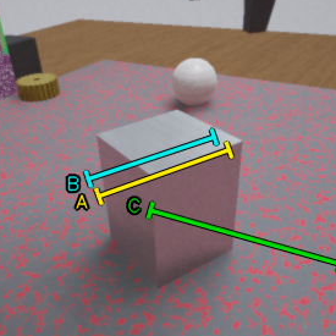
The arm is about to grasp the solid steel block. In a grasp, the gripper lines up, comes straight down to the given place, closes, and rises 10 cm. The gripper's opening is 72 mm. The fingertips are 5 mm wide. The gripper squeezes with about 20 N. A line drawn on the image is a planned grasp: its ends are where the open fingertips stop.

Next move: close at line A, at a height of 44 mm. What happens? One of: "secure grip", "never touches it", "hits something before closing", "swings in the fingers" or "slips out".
secure grip
